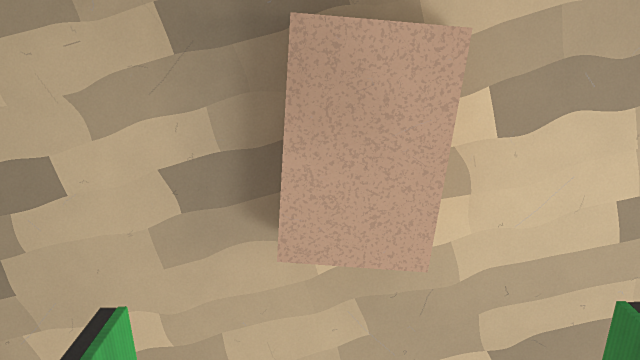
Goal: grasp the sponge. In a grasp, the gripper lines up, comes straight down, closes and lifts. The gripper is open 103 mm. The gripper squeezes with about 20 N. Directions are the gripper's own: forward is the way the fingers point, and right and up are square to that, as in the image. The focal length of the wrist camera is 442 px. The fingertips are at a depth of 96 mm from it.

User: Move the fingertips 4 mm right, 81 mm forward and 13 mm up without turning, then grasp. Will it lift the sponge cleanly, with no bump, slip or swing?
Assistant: Yes.

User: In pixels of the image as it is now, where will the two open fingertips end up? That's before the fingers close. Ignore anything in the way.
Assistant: (223, 167) and (492, 163)

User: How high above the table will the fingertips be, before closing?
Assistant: 15 mm
